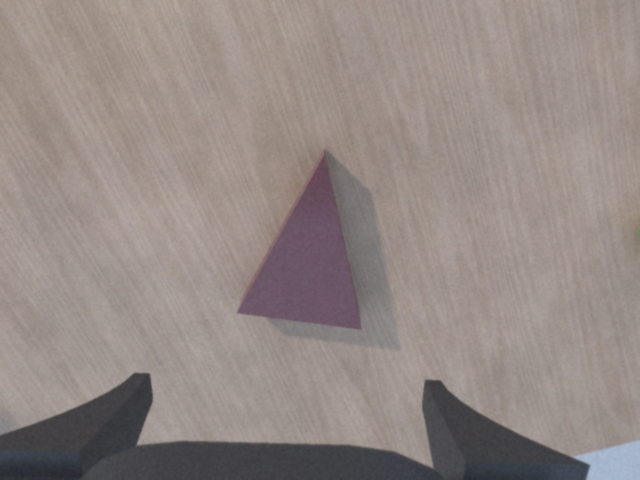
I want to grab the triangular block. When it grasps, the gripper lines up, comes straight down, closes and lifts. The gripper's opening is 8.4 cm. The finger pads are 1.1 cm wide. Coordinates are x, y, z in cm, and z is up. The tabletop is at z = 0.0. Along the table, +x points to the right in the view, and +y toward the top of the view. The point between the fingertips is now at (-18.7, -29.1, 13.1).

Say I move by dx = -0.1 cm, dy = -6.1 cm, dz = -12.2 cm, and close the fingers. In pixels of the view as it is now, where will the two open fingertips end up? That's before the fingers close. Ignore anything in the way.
(232, 337) and (375, 340)

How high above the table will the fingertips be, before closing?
0.9 cm

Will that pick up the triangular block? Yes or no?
No

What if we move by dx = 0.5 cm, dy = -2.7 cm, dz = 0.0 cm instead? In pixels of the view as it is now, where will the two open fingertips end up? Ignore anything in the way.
(177, 452) and (432, 458)

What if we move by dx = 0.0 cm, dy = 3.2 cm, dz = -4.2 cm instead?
(179, 241) and (409, 246)

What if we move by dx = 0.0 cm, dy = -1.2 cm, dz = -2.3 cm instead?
(177, 372) and (408, 377)
